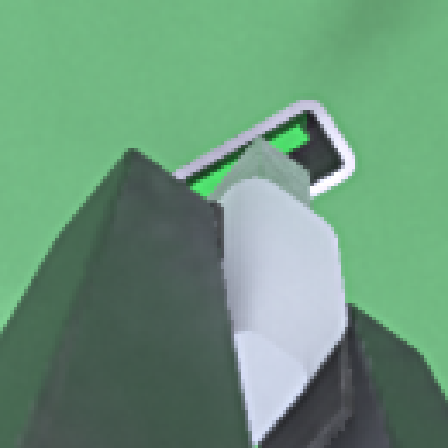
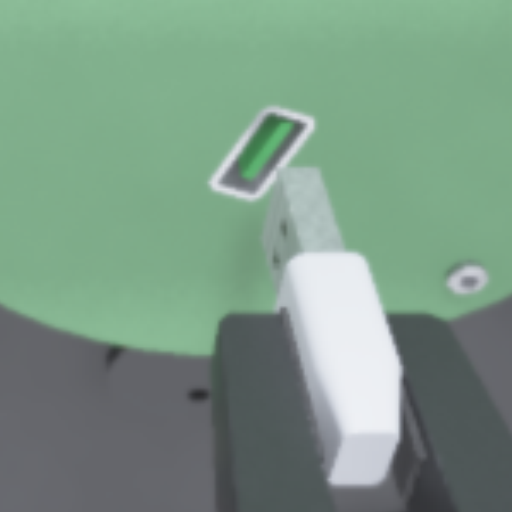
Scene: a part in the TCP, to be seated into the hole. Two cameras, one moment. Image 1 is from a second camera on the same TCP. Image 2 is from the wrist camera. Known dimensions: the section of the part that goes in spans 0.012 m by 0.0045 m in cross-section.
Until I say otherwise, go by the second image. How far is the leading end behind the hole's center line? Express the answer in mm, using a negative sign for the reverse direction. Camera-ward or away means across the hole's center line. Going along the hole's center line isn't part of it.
0
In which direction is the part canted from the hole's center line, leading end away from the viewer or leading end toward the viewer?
Toward
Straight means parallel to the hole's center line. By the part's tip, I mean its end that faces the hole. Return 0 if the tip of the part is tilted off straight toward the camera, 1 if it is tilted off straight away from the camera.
0
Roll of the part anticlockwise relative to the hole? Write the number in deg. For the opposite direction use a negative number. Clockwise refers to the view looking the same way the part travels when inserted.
21
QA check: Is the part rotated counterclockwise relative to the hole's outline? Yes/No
Yes
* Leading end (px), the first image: (230, 219)
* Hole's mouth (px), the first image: (252, 179)
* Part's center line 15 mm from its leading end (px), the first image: (229, 302)
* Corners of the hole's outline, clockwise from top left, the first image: (157, 192), (310, 106), (347, 165), (195, 250)
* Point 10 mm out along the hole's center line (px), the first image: (253, 233)
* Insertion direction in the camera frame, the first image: [0.00, -0.40, 0.91]
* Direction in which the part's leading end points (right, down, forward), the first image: [0.00, -0.37, 0.93]
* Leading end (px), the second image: (289, 202)
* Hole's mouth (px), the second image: (261, 154)
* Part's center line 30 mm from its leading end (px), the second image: (362, 455)
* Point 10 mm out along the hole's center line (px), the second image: (279, 221)
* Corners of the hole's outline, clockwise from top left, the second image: (269, 110), (310, 122), (254, 195), (215, 184)
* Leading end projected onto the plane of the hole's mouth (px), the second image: (274, 149)
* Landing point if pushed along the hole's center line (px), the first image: (230, 176)
